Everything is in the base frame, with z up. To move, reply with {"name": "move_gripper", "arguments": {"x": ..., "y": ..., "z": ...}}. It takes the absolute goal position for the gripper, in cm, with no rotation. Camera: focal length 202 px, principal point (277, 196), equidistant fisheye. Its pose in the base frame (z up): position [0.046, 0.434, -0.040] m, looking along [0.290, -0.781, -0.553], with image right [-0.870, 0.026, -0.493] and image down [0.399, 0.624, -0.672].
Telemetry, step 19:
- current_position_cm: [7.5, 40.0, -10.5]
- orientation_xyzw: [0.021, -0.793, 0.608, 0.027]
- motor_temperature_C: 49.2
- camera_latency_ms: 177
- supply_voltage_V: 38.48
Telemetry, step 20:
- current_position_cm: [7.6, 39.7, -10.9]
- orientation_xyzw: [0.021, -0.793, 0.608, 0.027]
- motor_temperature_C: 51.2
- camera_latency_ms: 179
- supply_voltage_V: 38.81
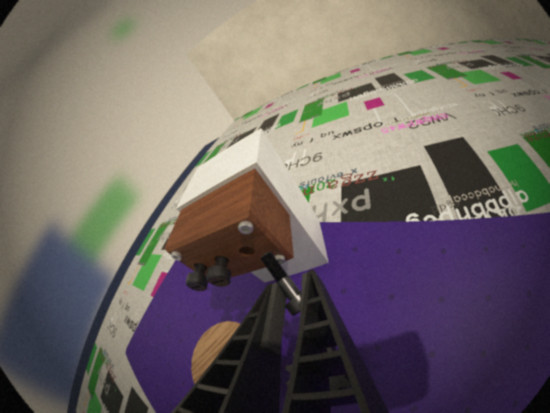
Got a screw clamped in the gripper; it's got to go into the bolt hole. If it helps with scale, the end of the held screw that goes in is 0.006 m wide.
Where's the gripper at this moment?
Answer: [7.6, 39.7, -10.9]
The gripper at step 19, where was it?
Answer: [7.5, 40.0, -10.5]
